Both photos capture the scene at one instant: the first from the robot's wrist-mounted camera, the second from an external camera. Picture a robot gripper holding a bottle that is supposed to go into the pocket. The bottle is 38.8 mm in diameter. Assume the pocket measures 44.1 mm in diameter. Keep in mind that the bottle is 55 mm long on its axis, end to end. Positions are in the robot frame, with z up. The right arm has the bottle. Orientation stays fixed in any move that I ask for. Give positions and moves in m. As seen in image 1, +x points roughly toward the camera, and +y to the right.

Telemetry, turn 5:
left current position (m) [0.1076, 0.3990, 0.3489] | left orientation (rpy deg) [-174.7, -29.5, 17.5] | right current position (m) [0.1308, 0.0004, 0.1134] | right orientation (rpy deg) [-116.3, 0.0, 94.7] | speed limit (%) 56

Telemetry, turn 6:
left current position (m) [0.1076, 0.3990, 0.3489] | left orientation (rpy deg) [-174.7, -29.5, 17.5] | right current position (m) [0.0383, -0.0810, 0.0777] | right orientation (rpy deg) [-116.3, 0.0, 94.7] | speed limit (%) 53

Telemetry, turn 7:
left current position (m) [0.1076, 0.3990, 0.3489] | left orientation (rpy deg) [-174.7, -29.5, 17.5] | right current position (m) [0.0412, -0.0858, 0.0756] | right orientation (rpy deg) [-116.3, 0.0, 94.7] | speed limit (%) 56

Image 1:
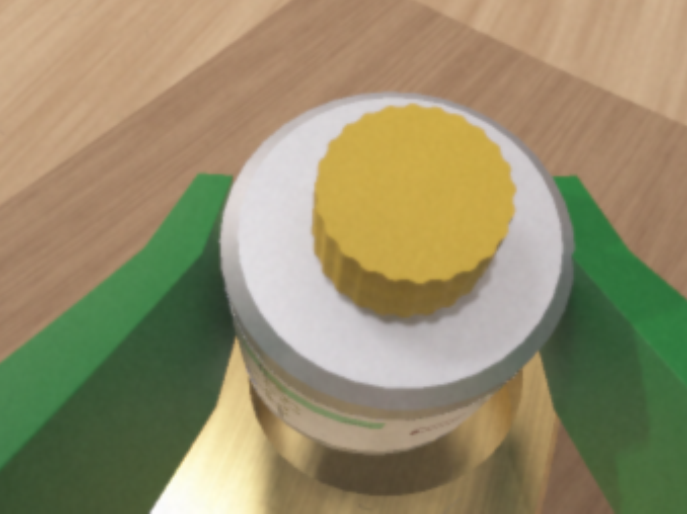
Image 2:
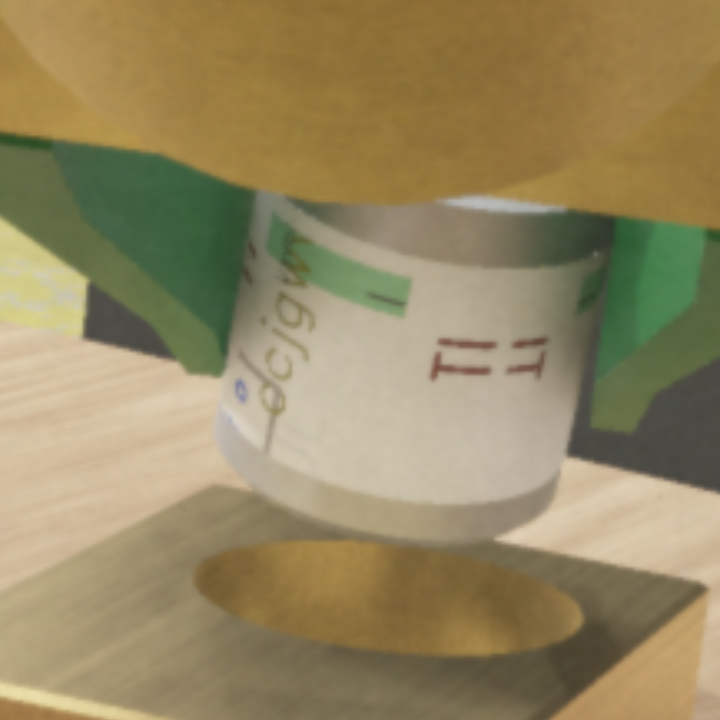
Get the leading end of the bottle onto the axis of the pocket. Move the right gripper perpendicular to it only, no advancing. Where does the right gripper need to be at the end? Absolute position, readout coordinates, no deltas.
[0.0414, -0.0835, 0.0756]
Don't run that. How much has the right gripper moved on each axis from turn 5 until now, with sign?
[-0.0896, -0.0862, -0.0378]
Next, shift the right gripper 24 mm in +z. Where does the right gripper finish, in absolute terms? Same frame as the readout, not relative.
[0.0412, -0.0858, 0.0996]
